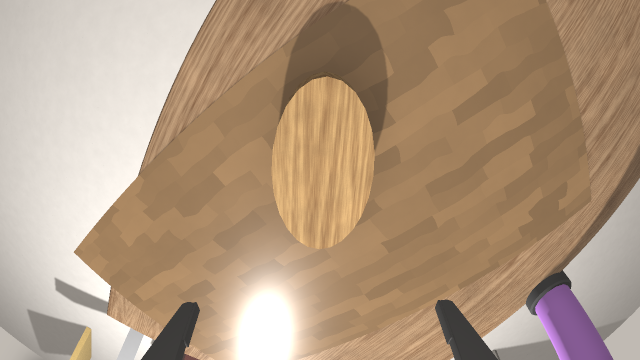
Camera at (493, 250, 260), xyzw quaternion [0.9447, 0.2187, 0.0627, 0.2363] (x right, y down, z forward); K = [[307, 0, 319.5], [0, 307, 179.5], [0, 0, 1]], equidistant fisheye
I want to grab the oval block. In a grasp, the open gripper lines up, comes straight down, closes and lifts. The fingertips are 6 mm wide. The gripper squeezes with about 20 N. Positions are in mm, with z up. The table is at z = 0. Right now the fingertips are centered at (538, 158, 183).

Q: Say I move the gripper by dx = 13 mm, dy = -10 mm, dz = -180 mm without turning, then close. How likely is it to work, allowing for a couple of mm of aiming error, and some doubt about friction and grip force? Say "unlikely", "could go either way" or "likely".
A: likely

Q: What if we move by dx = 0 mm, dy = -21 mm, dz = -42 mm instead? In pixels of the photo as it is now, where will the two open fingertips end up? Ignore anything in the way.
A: (211, 269) and (391, 269)
